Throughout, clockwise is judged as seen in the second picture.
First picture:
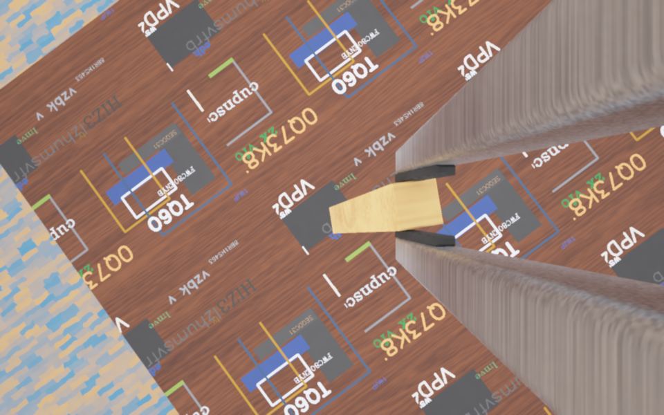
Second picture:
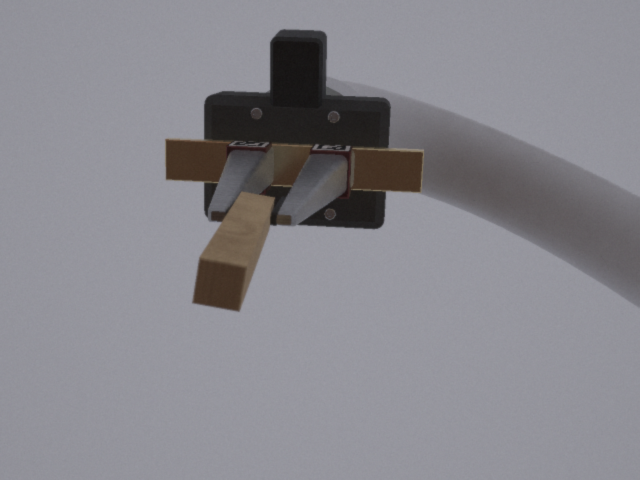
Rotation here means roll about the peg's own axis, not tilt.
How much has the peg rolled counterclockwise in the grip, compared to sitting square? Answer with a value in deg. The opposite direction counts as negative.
-8
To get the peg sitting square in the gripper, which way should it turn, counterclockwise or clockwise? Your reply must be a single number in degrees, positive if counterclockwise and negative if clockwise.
8
